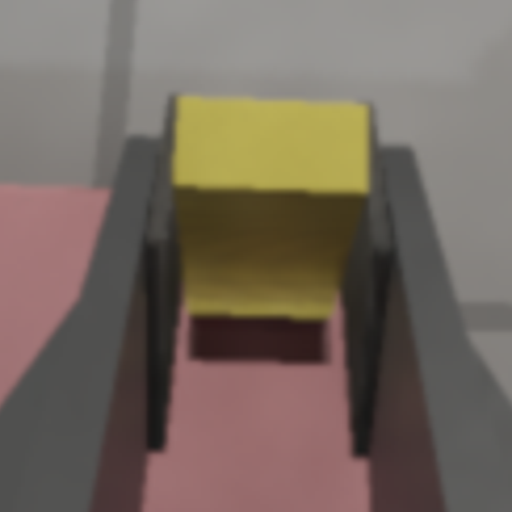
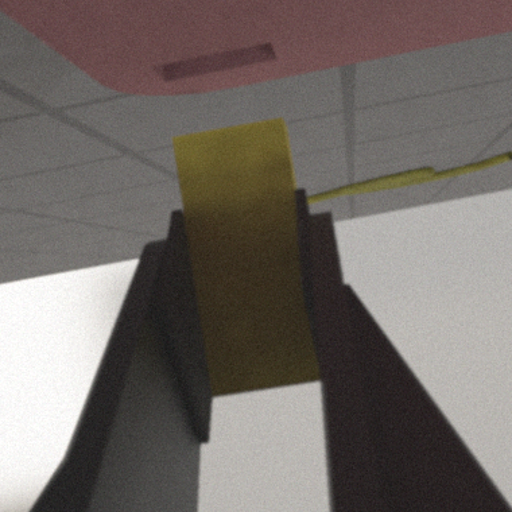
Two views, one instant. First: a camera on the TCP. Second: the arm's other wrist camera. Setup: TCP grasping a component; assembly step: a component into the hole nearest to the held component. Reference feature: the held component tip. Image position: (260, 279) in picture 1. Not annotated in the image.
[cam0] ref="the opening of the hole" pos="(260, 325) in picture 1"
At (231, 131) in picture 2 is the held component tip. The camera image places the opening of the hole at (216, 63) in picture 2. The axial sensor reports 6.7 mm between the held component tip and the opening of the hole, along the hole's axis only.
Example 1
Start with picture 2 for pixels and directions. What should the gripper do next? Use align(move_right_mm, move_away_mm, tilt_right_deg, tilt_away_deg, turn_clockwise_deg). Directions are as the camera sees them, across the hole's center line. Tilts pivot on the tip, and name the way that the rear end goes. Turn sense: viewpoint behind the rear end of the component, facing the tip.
align(-0.3, -1.8, 1, 0, 0)
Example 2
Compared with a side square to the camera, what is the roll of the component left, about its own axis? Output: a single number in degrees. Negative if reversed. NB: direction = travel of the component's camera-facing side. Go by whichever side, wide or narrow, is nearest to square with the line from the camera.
7
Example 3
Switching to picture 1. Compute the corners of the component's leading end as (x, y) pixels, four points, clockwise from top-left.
(191, 242), (332, 247), (332, 317), (187, 312)
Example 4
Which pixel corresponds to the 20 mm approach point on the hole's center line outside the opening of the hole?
(262, 244)
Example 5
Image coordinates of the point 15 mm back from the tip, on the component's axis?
(266, 210)
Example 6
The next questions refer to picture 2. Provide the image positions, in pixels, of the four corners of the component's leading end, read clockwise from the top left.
(171, 137), (282, 116), (287, 127), (183, 145)
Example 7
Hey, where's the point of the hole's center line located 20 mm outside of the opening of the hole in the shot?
(251, 260)
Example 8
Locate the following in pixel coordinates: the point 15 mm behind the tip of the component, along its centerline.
(254, 278)
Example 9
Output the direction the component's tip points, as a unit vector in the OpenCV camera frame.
[-0.16, -0.99, 0.06]
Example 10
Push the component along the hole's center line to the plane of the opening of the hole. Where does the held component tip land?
(219, 67)
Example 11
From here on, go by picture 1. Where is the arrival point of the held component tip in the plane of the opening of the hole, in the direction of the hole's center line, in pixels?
(260, 304)
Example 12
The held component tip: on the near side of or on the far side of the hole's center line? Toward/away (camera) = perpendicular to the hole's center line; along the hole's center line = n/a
far side
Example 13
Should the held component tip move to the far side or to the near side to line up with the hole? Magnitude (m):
0.002 m to the near side
